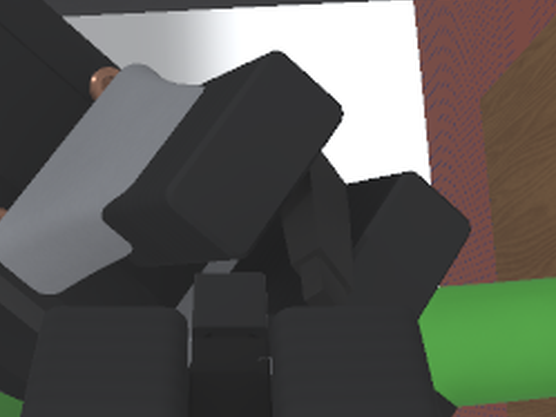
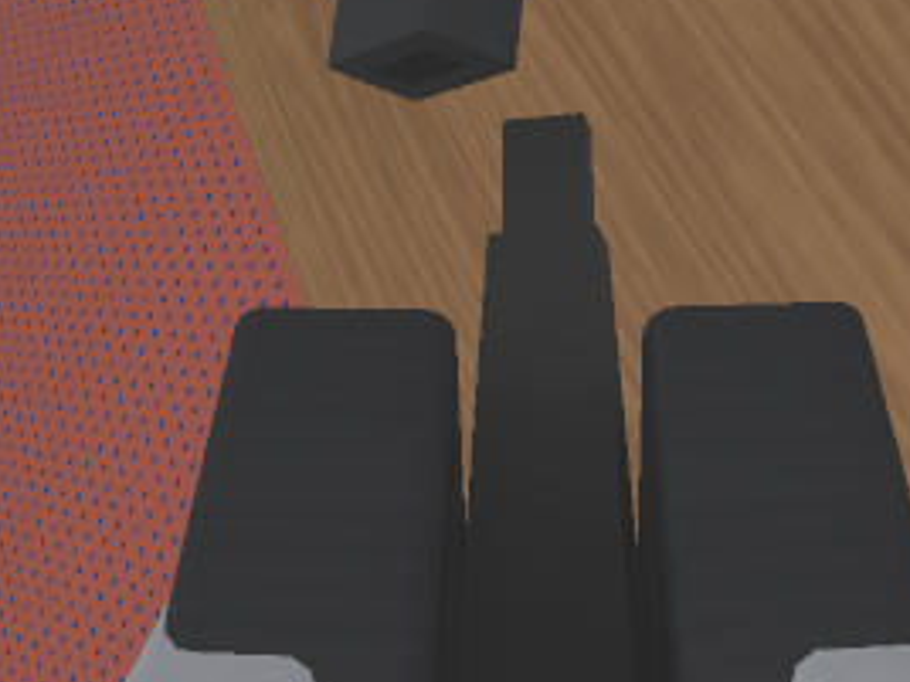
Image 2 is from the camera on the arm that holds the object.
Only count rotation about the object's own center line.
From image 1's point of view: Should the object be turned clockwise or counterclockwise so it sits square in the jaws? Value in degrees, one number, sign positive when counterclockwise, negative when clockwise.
+12
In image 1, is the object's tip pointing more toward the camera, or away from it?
Toward
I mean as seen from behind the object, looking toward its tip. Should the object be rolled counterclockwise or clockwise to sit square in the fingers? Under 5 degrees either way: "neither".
Clockwise
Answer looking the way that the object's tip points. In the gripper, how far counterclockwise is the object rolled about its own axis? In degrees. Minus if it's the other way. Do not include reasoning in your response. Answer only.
+12
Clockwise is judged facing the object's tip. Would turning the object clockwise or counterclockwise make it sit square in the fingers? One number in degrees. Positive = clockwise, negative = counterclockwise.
-12
